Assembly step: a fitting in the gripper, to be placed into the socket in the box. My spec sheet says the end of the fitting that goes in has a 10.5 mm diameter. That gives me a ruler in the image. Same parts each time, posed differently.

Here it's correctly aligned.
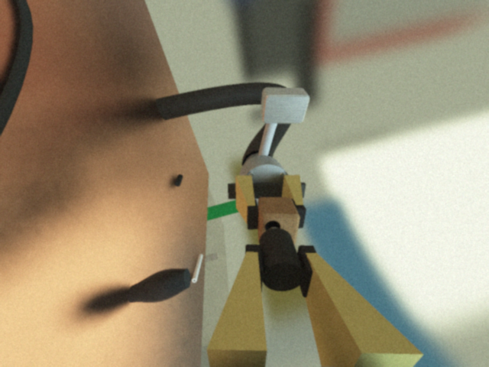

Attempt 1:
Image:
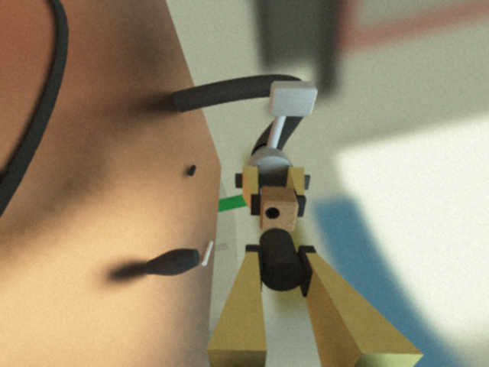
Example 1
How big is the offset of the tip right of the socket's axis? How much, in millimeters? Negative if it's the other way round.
-0.2
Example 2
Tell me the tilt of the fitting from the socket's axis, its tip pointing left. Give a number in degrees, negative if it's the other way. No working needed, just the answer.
5
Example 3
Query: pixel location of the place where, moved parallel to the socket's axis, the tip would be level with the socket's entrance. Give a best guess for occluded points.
[272, 215]

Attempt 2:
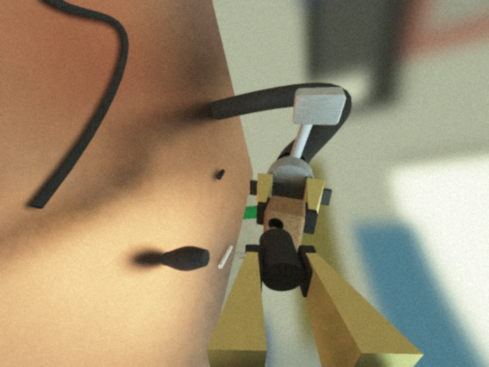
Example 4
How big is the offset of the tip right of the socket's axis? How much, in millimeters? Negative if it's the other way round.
0.2
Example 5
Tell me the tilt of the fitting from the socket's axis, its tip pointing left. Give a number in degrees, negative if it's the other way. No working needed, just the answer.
18
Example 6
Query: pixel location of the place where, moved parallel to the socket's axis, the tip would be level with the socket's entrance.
[275, 225]

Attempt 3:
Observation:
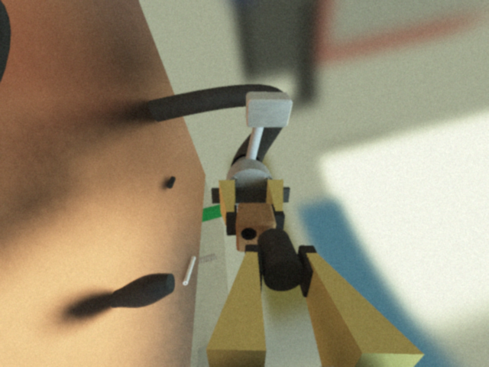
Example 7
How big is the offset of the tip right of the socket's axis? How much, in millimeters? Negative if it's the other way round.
16.0
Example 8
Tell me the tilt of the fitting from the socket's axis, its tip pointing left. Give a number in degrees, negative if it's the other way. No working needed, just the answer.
5
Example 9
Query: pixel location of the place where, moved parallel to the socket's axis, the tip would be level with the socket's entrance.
[270, 230]

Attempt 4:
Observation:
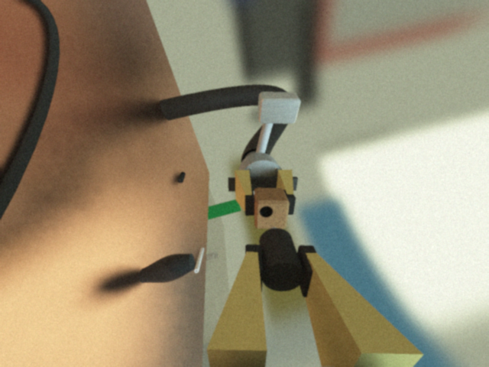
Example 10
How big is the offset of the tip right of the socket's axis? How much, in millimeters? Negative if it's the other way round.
2.7
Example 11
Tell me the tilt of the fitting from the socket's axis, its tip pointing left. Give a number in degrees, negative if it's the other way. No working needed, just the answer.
0
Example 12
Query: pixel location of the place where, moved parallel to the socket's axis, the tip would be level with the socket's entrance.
[269, 209]
